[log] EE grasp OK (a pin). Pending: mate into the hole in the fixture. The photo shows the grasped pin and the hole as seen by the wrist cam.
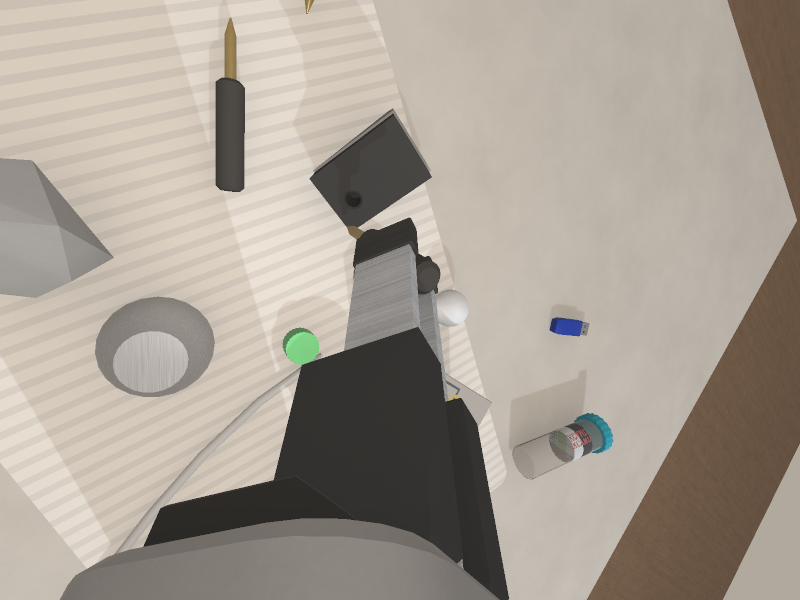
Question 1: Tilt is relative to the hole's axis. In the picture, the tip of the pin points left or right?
left
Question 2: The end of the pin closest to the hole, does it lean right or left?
It leans left.
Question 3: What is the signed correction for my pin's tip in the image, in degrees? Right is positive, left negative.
24.3°
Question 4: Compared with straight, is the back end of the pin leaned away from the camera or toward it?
Toward the camera
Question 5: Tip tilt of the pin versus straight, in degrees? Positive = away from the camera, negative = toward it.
+11.7°
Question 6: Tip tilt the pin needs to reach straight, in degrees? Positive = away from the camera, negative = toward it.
-11.7°
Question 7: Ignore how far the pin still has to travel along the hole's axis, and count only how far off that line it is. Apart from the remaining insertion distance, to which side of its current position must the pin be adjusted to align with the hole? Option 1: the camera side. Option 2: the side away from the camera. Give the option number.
1
